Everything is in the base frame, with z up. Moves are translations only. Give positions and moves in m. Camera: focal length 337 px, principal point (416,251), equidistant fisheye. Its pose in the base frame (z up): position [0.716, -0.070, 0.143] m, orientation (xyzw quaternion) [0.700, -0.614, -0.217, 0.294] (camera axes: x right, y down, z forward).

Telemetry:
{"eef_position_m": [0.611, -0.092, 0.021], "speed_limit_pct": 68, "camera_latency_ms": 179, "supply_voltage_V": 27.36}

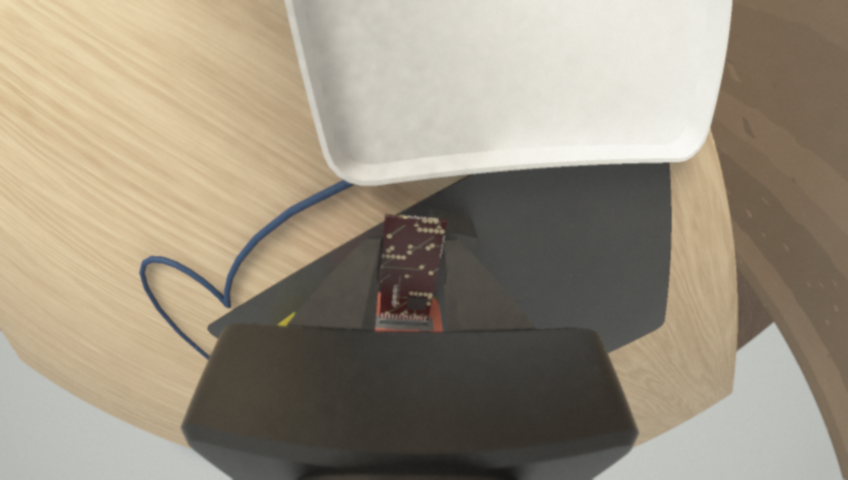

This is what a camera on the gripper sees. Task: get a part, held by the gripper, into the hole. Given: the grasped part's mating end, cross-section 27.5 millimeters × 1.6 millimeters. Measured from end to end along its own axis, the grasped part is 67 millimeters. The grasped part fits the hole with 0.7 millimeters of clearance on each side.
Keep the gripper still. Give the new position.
[0.611, -0.092, 0.021]
